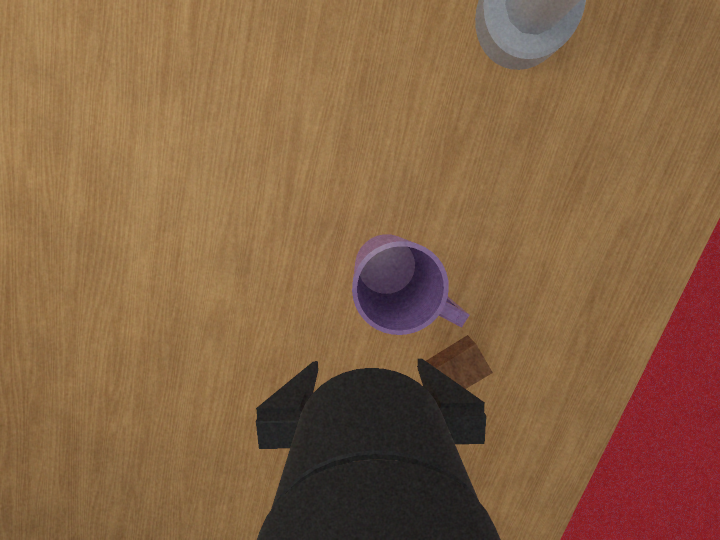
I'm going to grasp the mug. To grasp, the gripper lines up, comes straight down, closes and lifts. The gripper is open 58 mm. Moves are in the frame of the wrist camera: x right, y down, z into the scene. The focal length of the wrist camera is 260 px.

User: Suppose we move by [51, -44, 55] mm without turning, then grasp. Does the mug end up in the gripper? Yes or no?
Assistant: Yes

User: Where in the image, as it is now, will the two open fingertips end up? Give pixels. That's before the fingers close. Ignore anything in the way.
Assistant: [393, 284] and [466, 282]

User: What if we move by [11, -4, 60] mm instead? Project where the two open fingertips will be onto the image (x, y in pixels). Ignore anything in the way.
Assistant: [343, 333] and [414, 332]

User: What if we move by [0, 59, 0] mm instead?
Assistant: [318, 465] and [417, 463]

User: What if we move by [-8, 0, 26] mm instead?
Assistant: [312, 351] and [396, 349]

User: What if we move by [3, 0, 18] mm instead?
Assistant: [327, 355] and [416, 353]
